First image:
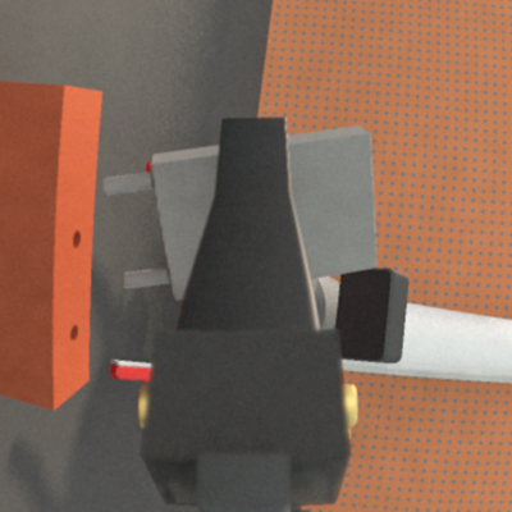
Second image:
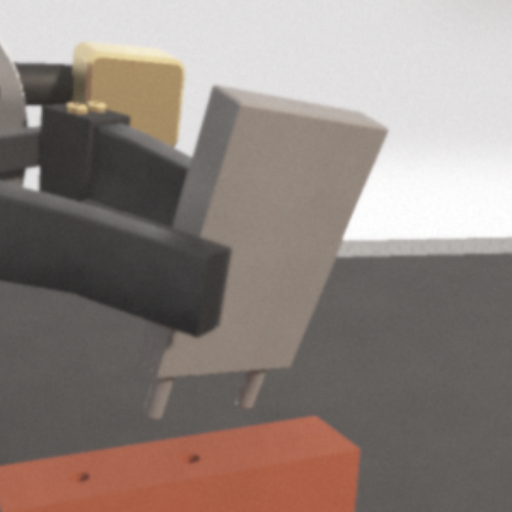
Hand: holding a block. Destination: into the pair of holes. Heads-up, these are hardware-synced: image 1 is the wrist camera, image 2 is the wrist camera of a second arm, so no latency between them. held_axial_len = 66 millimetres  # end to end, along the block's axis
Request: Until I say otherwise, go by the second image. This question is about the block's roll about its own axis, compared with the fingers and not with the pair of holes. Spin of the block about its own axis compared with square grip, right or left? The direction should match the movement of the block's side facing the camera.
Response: Left
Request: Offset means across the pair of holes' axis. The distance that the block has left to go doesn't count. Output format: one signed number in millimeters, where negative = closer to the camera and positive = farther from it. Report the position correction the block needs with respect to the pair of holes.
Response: -6
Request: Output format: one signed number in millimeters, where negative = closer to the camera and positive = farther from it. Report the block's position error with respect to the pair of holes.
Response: 6
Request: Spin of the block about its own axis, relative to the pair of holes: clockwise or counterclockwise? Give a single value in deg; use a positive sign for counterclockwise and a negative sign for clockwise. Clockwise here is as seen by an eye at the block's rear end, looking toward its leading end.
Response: +14
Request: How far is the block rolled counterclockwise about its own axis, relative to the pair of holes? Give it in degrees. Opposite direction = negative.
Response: +14
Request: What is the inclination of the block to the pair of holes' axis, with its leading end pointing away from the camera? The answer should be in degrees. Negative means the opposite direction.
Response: +11
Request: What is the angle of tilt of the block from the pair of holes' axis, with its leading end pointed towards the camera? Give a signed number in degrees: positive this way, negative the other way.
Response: -11
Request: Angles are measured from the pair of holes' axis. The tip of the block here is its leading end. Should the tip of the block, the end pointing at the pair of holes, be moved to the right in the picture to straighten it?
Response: Yes
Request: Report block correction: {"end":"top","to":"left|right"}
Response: {"end":"top","to":"left"}
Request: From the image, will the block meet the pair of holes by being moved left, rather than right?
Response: Yes
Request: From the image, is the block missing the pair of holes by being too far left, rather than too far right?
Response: No
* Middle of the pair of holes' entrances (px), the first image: (75, 287)
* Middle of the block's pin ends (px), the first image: (113, 235)
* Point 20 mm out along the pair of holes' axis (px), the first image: (146, 300)
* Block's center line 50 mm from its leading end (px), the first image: (310, 207)
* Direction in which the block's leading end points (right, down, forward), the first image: [-0.99, 0.14, -0.10]
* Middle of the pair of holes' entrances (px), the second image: (136, 467)
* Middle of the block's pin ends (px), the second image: (199, 409)
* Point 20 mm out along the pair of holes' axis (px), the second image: (132, 382)
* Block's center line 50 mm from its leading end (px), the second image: (276, 193)
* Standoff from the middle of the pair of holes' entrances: 11 mm
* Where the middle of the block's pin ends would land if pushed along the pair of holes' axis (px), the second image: (199, 453)
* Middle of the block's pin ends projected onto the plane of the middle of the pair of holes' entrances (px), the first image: (74, 229)
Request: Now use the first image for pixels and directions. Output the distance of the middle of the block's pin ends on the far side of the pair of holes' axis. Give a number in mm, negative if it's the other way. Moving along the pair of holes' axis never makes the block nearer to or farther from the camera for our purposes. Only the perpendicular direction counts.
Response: -6
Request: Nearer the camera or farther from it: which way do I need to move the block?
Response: Farther from it.
